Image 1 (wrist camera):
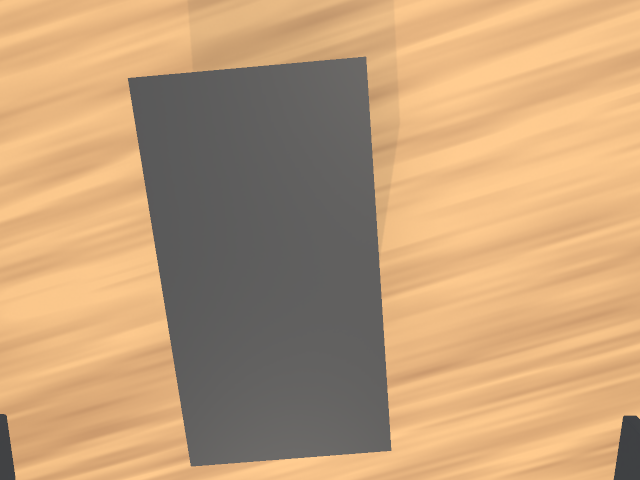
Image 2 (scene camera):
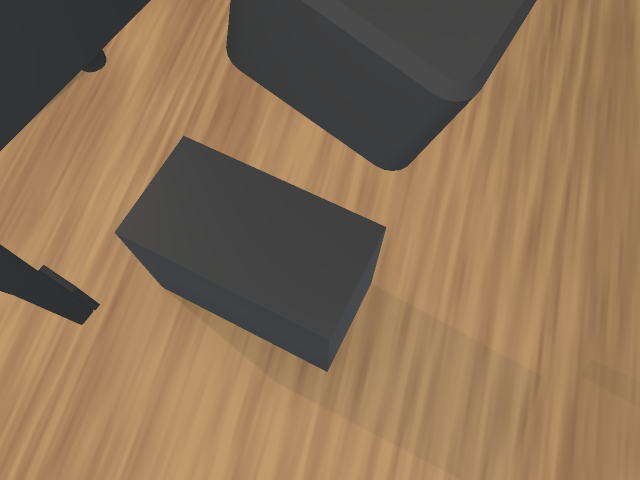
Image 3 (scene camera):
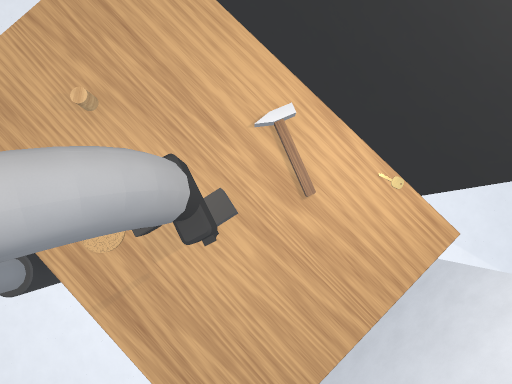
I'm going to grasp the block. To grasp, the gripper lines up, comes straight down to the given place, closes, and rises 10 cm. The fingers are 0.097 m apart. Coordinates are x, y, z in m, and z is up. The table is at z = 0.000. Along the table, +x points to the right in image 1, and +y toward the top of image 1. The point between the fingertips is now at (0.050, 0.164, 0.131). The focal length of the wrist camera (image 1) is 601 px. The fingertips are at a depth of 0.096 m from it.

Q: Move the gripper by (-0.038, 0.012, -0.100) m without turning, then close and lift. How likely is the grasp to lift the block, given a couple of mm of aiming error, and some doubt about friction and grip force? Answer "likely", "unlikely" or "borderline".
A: unlikely
